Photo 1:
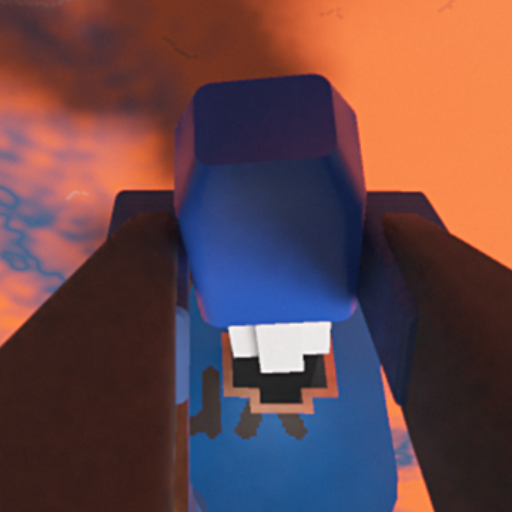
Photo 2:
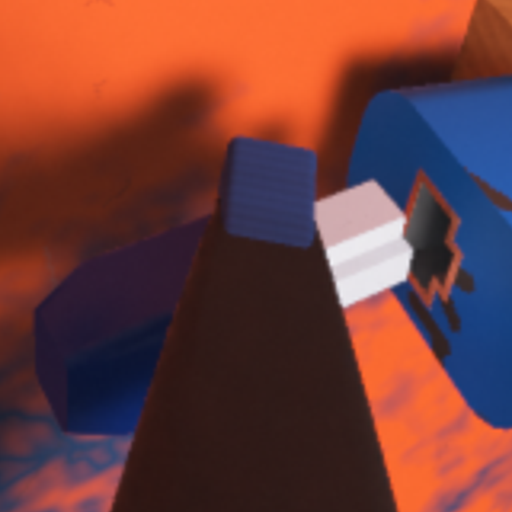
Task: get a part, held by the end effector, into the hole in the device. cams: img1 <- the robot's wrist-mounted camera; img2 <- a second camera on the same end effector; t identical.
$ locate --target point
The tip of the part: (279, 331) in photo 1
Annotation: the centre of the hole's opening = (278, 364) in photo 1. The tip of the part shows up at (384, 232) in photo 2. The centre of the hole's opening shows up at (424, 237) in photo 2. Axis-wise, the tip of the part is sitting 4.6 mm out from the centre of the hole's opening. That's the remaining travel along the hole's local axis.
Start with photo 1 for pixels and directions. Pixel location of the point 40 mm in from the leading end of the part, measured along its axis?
(264, 139)

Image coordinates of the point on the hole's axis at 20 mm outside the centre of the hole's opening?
(294, 275)

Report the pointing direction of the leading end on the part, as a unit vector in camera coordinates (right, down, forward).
[0.16, 0.51, 0.85]

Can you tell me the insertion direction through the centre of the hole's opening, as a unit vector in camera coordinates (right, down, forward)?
[0.03, 0.60, 0.80]

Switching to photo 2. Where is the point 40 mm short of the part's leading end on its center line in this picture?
(76, 360)

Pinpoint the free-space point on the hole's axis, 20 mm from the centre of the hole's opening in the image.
(279, 266)

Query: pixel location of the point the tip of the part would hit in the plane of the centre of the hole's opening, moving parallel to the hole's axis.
(415, 225)

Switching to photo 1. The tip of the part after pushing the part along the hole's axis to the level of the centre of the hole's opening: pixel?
(276, 349)

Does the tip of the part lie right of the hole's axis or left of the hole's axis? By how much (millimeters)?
Left, 1 mm

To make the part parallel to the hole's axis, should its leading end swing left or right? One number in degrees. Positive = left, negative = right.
6

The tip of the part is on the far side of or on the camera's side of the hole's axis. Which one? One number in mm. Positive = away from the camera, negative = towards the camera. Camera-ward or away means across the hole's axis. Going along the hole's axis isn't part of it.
2

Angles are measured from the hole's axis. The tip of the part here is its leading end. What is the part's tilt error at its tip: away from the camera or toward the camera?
The tip is off by 8° away from the camera.
